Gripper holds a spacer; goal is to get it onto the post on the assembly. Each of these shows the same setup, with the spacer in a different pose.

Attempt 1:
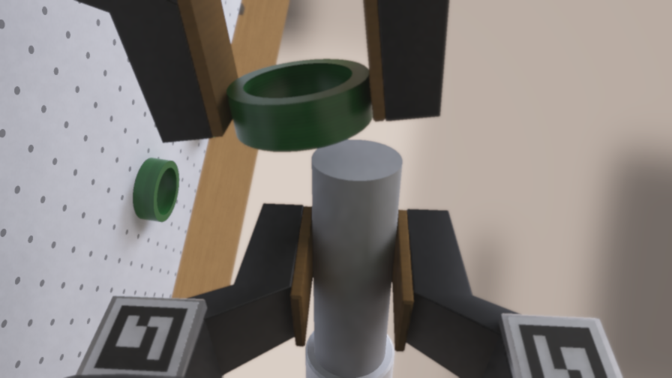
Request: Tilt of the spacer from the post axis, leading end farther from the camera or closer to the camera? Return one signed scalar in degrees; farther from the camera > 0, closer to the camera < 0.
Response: -1
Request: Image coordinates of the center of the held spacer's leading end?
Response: x=304, y=122
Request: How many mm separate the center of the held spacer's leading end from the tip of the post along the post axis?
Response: 8.8 mm

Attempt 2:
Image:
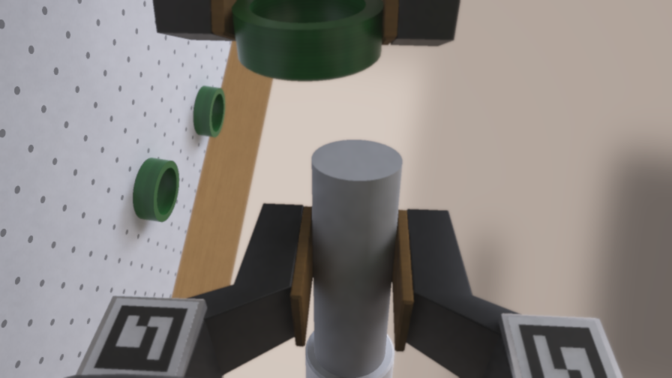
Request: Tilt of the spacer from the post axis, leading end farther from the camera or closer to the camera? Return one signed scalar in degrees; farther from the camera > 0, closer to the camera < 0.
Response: 6
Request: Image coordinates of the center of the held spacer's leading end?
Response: x=310, y=52
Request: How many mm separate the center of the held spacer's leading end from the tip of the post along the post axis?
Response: 21.9 mm

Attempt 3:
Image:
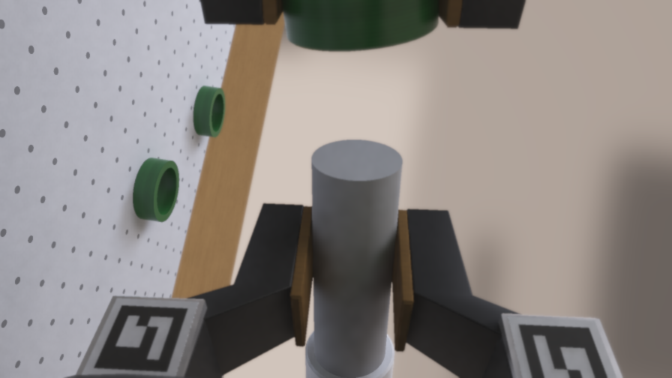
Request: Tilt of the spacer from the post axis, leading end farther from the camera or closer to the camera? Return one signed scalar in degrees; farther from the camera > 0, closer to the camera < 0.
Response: 2
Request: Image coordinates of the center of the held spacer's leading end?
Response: x=361, y=29
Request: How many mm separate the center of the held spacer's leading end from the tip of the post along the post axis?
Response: 27.0 mm

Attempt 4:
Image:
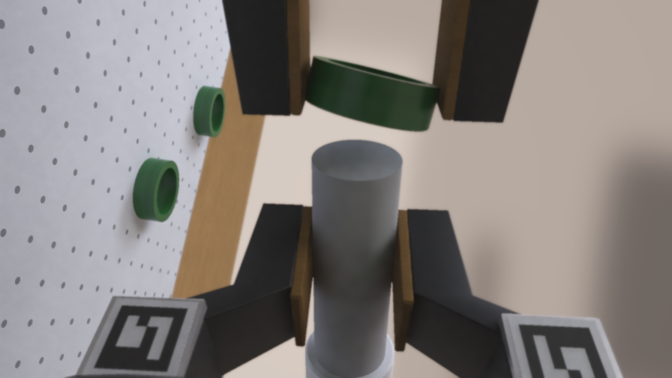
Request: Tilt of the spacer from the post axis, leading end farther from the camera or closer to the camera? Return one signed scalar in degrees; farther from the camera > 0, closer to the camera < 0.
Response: -14
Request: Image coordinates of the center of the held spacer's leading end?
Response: x=366, y=113
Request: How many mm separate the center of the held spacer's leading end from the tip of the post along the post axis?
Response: 8.1 mm

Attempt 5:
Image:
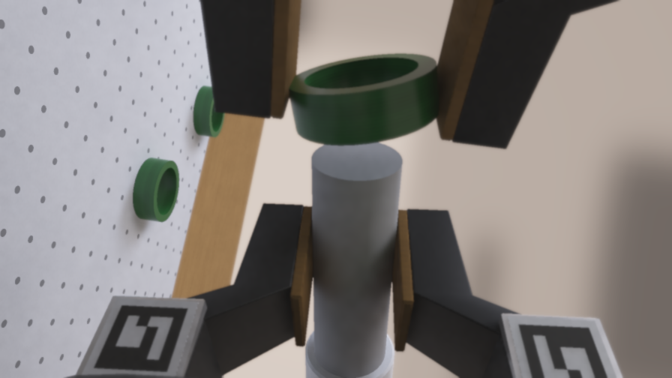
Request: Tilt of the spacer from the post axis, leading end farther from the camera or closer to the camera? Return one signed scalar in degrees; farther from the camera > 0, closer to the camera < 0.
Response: -4
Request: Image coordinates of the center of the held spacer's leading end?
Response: x=366, y=118
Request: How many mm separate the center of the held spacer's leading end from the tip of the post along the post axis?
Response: 11.4 mm

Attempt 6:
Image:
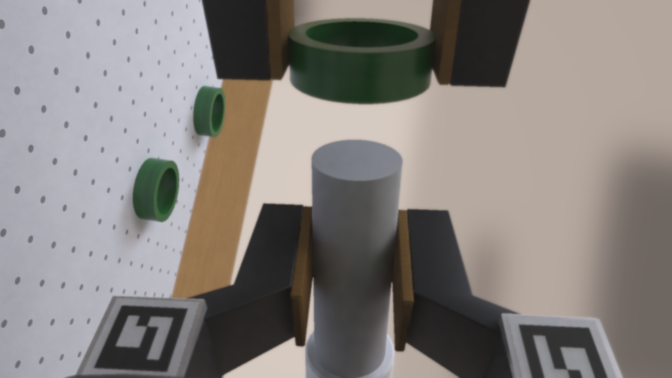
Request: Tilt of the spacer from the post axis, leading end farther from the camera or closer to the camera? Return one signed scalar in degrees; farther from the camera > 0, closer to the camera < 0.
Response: 0
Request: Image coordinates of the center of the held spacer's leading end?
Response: x=359, y=80
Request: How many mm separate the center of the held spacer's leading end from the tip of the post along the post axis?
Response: 16.9 mm
